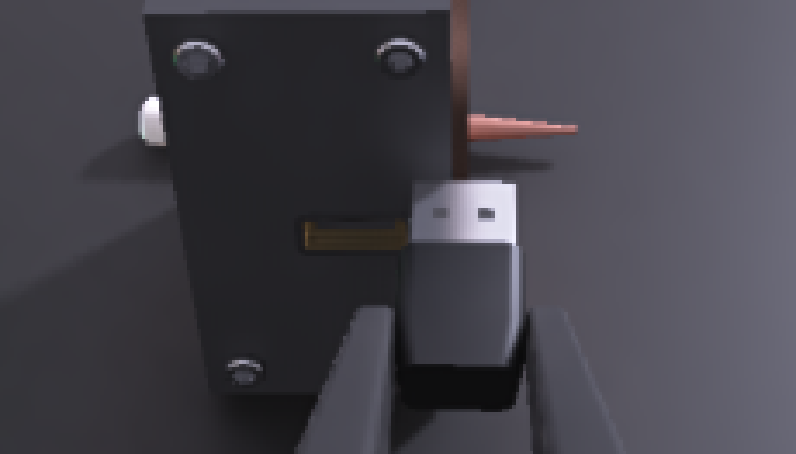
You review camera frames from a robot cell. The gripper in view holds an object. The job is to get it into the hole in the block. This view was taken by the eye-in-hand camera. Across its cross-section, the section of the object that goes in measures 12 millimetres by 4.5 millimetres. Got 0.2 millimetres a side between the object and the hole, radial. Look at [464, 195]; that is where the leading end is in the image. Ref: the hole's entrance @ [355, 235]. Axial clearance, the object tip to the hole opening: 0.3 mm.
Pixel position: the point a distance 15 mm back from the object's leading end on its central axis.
[461, 285]
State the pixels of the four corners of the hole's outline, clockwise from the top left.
[302, 220], [406, 220], [407, 249], [305, 249]
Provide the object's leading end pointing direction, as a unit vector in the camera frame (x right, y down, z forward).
[0.04, -0.67, 0.74]
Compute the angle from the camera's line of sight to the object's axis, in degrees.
42.1
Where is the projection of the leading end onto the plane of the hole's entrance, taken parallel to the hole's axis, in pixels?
[464, 193]
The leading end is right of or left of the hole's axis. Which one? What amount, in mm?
12.9 mm right
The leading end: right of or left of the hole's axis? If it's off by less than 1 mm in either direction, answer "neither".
Right
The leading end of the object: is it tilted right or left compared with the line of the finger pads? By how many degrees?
1.5 degrees right
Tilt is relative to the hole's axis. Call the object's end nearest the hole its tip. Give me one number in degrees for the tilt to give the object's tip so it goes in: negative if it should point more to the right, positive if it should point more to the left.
+1.5°
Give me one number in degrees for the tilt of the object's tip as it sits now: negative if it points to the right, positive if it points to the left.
-1.5°
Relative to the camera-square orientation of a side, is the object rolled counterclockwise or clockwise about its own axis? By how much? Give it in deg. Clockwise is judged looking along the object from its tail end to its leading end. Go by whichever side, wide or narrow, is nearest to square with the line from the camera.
1.4 degrees counterclockwise
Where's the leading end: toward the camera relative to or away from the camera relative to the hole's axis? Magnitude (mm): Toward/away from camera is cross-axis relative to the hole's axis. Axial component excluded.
7.5 mm toward
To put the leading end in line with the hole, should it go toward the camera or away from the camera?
Away
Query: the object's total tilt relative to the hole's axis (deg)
1.7
